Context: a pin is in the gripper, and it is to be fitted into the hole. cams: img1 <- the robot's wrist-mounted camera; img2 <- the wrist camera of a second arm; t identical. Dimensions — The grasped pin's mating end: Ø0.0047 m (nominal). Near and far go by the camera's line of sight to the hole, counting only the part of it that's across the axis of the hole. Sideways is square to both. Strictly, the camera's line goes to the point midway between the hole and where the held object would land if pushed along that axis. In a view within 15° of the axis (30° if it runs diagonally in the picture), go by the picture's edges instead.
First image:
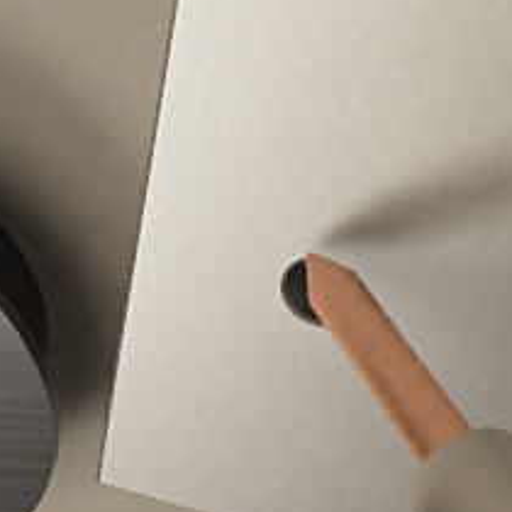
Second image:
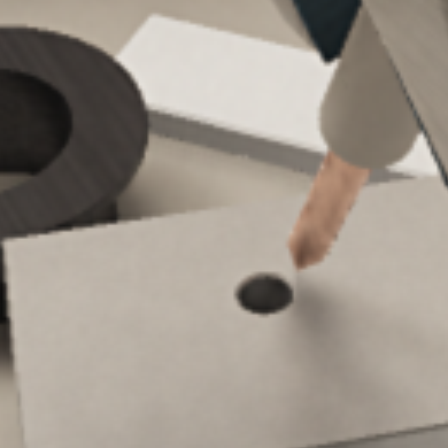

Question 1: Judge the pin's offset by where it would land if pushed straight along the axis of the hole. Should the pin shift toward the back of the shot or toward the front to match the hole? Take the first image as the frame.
Toward the back
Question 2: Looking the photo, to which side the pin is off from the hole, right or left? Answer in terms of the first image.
Left
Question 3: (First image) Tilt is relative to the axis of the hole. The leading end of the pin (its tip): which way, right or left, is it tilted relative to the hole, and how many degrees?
Left, 25°
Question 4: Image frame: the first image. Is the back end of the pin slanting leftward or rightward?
It slants rightward.
